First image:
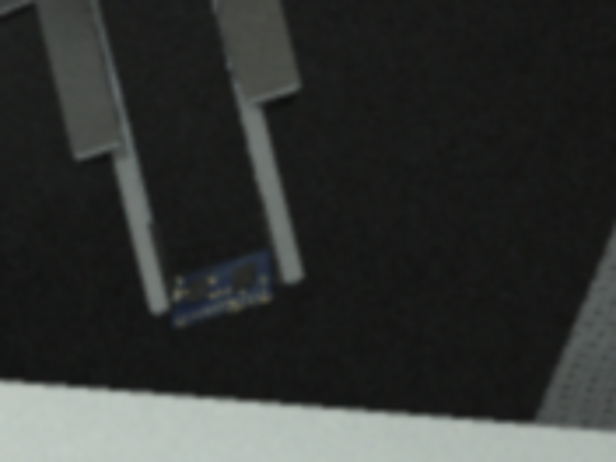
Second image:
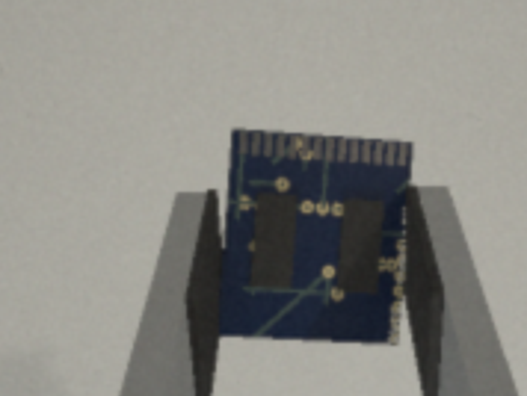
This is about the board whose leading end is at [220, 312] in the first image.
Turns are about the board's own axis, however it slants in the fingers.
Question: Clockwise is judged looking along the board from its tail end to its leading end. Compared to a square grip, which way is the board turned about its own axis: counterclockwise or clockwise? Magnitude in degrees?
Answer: Clockwise, 7 degrees
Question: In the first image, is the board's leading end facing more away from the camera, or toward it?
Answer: Toward
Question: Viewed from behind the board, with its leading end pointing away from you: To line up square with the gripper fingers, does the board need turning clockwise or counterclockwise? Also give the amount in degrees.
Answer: Counterclockwise, 7 degrees
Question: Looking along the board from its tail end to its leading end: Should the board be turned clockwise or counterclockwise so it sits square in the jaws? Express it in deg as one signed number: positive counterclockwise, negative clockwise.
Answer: 7
